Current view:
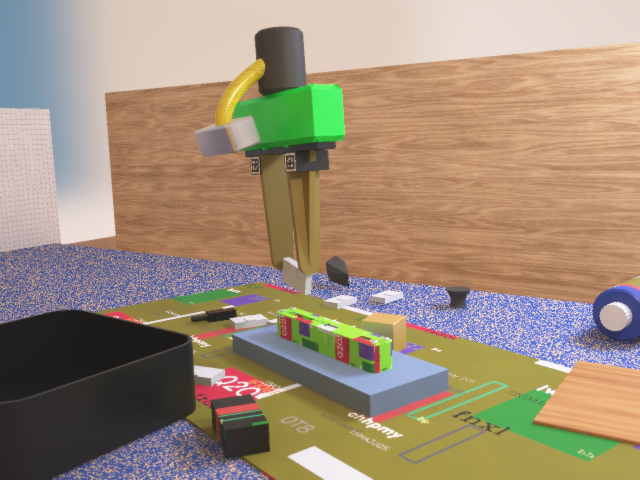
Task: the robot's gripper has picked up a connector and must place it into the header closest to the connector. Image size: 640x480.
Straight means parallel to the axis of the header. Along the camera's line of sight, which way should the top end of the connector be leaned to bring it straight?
Away from the camera

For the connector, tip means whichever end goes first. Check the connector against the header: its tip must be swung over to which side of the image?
Right

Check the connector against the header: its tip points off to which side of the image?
Left

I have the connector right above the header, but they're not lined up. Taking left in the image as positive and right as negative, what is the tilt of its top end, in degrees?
-5°

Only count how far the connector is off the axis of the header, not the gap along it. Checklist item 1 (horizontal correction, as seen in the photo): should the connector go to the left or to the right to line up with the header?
Right
